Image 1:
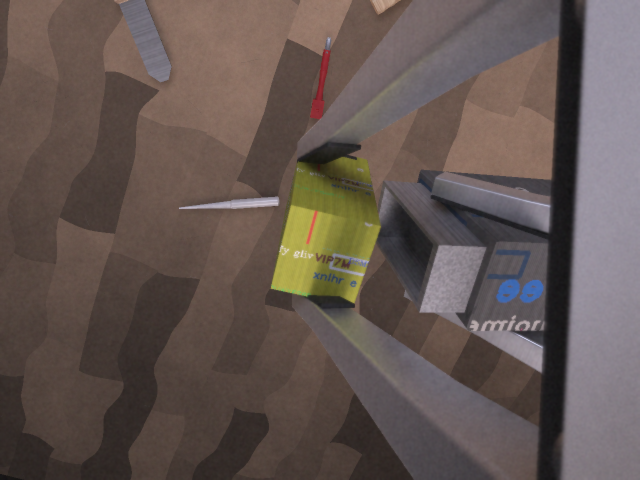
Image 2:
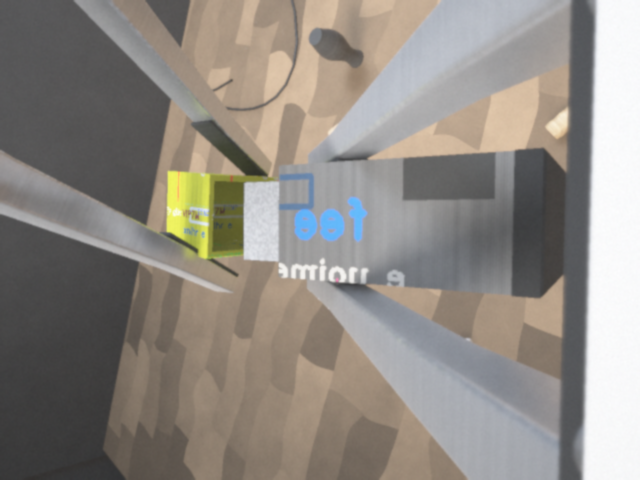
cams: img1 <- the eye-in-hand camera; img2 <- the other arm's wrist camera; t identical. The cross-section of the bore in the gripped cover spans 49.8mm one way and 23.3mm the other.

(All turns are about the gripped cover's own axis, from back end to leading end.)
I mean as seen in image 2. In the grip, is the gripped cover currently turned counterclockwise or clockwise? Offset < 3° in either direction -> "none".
Counterclockwise
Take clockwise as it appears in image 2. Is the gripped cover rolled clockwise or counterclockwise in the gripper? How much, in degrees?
27° counterclockwise
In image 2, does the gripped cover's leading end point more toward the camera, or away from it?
Toward
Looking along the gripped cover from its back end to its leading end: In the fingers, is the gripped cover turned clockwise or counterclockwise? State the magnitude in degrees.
27° clockwise
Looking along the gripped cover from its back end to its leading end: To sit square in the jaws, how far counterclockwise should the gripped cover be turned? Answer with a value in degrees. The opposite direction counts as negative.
+27
